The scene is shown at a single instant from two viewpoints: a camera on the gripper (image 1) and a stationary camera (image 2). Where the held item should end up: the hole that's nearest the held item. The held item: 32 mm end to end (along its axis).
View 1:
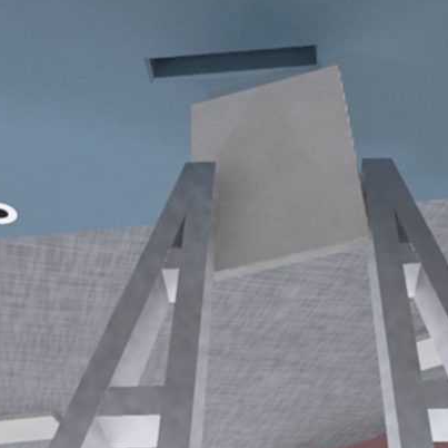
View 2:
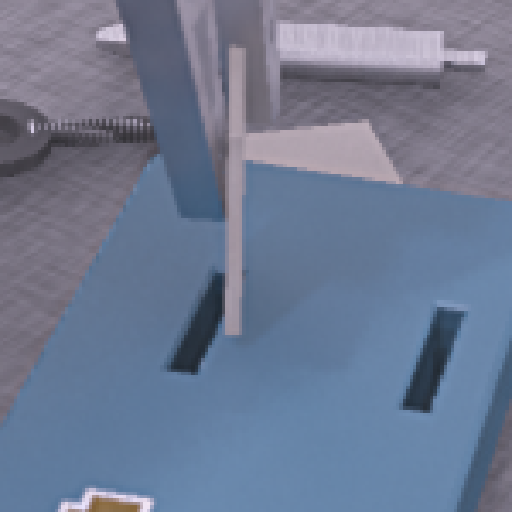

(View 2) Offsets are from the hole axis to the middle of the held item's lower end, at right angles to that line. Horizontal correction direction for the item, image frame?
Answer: left

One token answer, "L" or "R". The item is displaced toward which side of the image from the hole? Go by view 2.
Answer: R

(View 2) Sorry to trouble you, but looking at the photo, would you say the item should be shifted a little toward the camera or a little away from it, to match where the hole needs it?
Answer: toward

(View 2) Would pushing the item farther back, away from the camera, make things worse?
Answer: Yes

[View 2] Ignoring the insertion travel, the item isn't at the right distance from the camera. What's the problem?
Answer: It's too far from the camera.

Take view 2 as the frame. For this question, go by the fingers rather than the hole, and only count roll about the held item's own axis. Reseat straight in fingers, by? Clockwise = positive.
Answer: +16°

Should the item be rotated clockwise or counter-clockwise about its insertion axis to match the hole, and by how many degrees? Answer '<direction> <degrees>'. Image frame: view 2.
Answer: clockwise 14

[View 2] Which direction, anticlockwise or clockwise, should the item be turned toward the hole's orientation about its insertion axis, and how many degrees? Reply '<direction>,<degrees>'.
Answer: clockwise,14
